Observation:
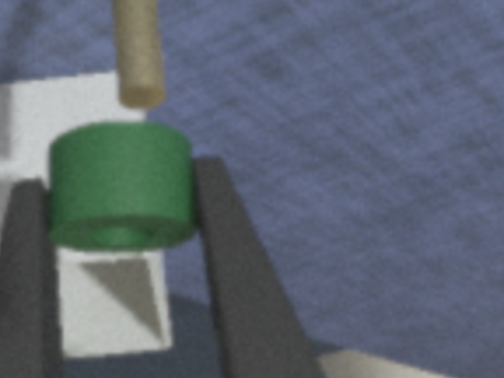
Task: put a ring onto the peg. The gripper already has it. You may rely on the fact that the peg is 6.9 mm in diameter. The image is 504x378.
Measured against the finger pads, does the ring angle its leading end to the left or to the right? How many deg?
4.1° right
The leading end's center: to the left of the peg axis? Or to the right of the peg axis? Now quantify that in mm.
4 mm left
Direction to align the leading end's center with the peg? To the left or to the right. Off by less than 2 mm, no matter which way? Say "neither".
Right
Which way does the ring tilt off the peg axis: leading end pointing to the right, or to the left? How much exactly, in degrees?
2.3° right
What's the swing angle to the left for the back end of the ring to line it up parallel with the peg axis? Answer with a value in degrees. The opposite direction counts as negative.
-2.3
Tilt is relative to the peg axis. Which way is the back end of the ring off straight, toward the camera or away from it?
Away from the camera, by 6.7°.
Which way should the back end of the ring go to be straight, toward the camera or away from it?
Toward the camera, by 6.7°.
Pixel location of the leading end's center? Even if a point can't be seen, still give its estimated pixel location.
(120, 148)
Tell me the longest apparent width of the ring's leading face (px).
143
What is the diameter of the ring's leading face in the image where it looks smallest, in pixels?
54
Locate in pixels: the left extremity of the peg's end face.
(118, 100)
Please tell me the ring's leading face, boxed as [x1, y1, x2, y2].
[48, 119, 191, 172]
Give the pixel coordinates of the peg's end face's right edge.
(166, 96)
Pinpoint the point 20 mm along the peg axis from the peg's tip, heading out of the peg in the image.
(153, 227)
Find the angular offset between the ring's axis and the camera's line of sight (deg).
68.3
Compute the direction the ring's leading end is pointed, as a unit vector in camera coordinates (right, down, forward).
[-0.07, -0.94, 0.33]
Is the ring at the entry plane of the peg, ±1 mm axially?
No
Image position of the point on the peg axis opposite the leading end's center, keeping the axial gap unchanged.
(146, 146)
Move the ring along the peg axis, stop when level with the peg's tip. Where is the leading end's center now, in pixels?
(116, 99)
